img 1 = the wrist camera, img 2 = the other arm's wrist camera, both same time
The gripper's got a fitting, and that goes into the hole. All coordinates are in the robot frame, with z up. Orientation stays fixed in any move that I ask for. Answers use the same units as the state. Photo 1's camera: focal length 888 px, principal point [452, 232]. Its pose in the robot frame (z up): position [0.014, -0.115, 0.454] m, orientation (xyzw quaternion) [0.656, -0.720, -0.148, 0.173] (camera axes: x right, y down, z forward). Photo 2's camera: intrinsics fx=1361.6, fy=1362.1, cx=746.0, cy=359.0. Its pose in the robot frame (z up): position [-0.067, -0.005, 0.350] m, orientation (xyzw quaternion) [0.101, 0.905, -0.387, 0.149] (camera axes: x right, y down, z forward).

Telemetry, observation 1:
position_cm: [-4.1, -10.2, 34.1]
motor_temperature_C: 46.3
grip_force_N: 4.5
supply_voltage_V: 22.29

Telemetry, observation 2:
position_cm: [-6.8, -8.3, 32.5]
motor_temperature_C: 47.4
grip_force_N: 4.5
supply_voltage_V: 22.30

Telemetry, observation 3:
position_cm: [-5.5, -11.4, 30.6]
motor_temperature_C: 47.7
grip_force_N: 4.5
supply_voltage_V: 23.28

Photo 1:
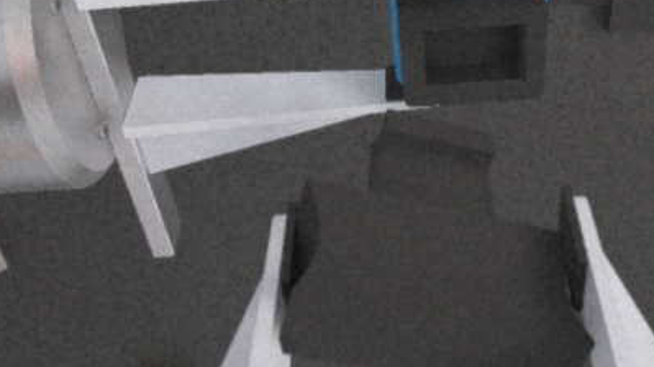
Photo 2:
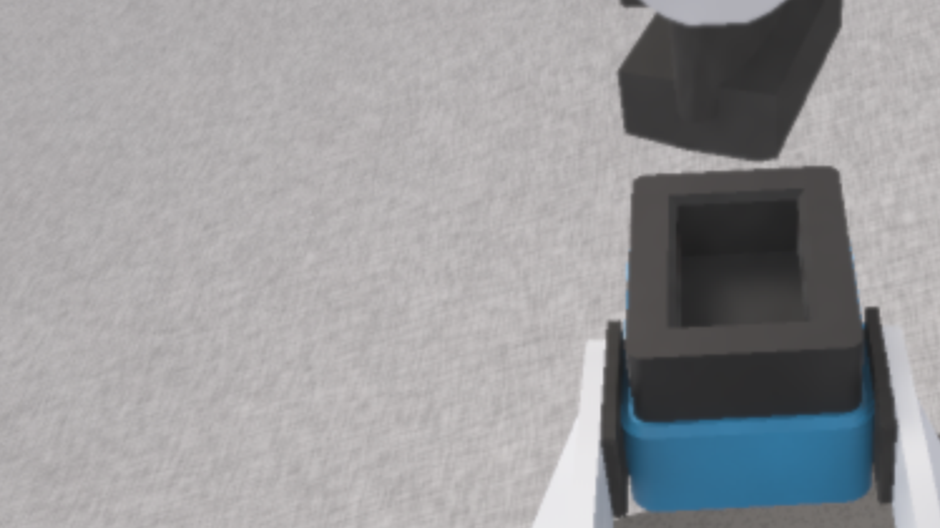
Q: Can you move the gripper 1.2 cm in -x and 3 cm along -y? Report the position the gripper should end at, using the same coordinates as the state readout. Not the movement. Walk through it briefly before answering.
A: Now at [-5.5, -11.4, 30.6]
Move by [-1.2, -3.0, 0.0]
x: -5.5 - 1.2 = -6.7
y: -11.4 - 3.0 = -14.4
z: 30.6 + 0.0 = 30.6
=> [-6.7, -14.4, 30.6]

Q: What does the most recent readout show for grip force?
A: 4.5 N

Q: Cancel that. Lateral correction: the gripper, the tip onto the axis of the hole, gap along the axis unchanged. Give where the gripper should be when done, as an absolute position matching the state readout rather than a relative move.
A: [-5.5, -12.6, 30.6]

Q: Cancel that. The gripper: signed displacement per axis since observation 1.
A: [-1.4, -1.2, -3.5]
